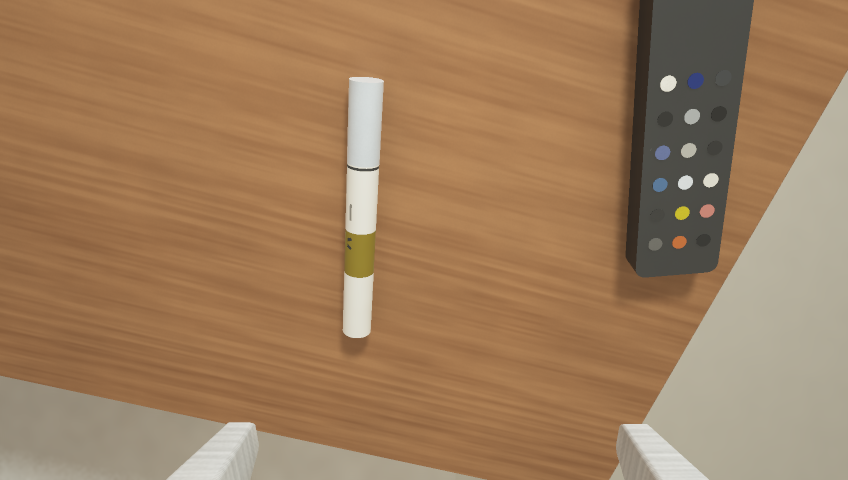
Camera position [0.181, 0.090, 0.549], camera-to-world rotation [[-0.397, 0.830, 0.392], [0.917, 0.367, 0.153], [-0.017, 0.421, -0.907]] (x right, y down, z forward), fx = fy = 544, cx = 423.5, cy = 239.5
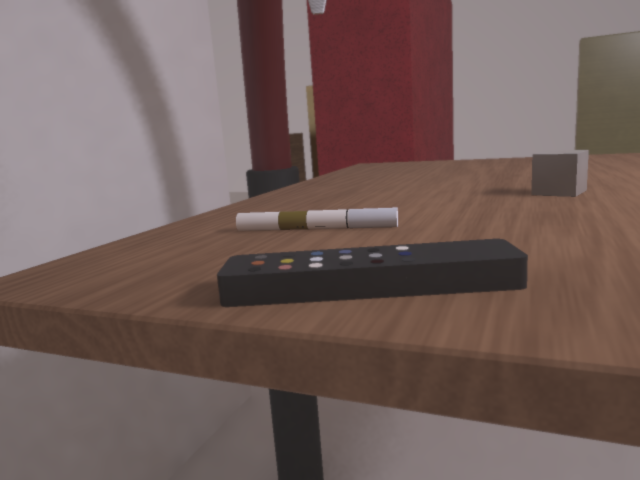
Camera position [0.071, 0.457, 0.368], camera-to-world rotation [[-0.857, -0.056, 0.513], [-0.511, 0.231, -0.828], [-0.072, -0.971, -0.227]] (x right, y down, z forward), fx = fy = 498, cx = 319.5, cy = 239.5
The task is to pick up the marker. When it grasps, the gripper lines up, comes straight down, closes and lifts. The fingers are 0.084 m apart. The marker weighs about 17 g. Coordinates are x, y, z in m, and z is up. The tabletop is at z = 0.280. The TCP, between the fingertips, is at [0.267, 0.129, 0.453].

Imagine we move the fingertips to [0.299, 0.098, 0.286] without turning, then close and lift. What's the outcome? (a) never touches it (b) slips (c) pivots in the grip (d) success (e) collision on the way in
d

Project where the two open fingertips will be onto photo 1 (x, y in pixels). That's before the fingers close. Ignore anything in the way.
[277, 221] and [436, 220]
